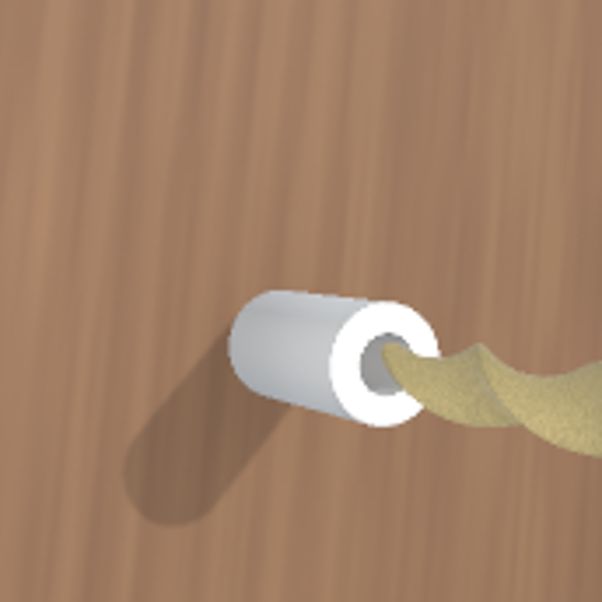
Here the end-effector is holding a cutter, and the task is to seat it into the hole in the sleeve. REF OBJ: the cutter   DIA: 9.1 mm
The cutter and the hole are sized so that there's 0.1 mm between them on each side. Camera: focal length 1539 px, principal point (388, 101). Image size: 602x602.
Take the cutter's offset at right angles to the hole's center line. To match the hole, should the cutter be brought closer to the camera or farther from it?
Farther
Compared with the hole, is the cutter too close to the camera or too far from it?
Too close
